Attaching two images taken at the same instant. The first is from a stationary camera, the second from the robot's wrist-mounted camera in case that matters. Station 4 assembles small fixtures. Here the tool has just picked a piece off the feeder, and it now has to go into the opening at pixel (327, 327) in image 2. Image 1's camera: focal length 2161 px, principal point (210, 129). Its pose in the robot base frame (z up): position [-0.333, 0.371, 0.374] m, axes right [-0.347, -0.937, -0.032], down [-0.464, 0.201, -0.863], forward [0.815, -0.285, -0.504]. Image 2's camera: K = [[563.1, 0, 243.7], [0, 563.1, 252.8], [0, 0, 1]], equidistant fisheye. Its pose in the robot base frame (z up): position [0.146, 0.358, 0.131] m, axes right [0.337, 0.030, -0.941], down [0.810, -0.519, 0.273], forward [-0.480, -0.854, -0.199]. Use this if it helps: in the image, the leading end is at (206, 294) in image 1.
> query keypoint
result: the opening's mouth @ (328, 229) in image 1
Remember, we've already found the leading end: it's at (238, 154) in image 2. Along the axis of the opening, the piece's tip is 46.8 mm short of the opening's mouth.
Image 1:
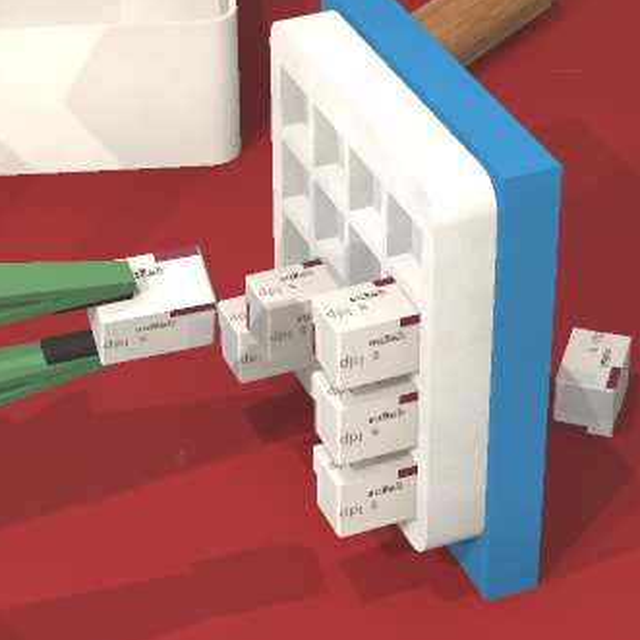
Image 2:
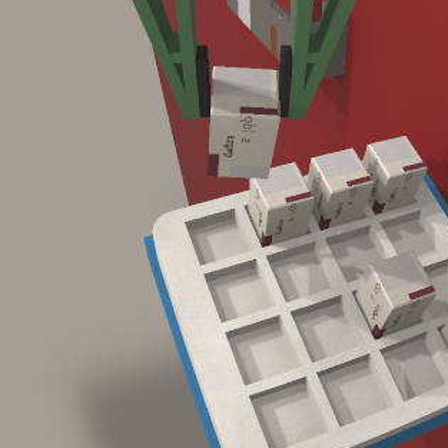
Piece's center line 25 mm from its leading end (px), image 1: (99, 314)
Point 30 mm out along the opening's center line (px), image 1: (217, 254)
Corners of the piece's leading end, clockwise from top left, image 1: (199, 248), (216, 301), (213, 340), (196, 287)
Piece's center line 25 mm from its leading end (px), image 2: (245, 93)
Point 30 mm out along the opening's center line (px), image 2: (345, 283)
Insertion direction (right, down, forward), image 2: [-0.03, 0.52, 0.85]
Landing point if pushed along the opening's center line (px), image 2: (235, 244)
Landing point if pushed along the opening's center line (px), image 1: (394, 249)

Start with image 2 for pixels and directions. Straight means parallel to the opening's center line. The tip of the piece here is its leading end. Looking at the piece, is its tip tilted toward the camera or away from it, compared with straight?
away

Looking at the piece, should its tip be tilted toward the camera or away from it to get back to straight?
toward

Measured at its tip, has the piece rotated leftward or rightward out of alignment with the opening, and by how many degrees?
Leftward, 4°

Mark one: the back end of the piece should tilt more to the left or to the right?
left

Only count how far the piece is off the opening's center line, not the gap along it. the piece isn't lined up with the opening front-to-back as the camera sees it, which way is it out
back, away from the camera

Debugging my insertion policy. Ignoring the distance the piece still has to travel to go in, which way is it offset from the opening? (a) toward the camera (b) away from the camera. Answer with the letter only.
b

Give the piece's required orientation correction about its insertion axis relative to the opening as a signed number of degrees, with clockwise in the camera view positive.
-20°

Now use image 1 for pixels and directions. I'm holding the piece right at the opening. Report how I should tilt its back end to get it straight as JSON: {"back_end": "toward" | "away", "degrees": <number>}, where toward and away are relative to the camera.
{"back_end": "toward", "degrees": 5}
